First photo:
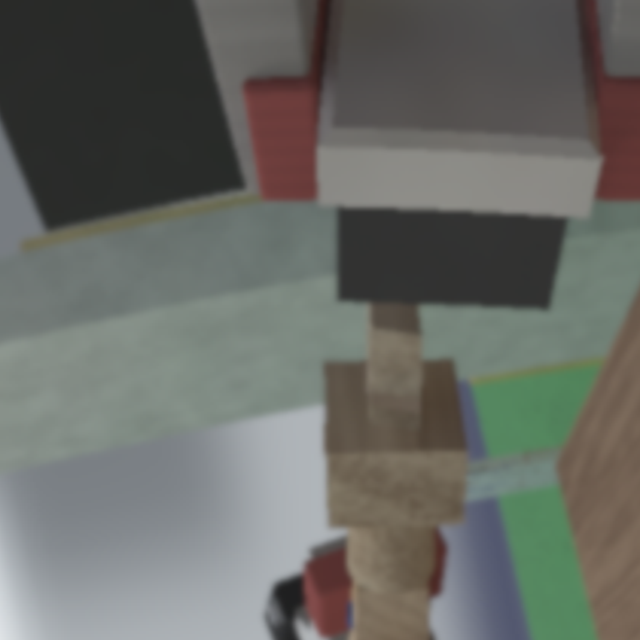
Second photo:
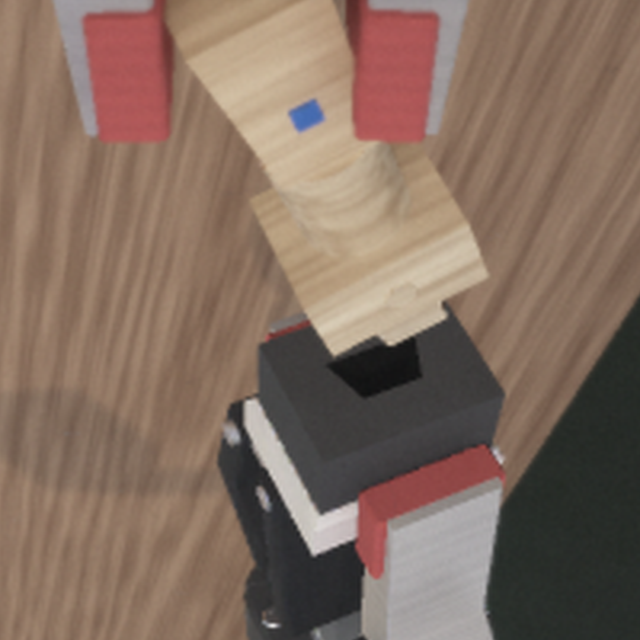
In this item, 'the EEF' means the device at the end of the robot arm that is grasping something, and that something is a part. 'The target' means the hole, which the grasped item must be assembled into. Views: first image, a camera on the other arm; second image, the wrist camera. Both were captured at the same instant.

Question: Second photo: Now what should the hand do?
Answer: Swing the part's tail end 17.4° right and 10.5° away from the camera, pivoting on its tip. Twist it 3.9° counterclockwise, as seen from its tail end. Move the part 3 mm left and 4 mm away from the camera. Then slide it straight in.
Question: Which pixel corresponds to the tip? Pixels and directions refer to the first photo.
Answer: (394,310)
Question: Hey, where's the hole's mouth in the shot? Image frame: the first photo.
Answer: (444,205)
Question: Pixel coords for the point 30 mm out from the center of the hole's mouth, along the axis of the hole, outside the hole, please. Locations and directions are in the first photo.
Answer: (429,372)
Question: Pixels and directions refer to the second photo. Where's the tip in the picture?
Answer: (408,315)
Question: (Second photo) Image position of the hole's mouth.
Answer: (381,368)
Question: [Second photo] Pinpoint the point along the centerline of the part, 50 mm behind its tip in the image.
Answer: (281,70)
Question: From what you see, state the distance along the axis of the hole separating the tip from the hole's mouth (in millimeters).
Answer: 18 mm
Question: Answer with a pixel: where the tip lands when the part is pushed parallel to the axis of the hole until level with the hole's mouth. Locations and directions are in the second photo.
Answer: (397,394)
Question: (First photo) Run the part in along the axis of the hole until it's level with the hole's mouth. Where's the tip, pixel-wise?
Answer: (399,204)
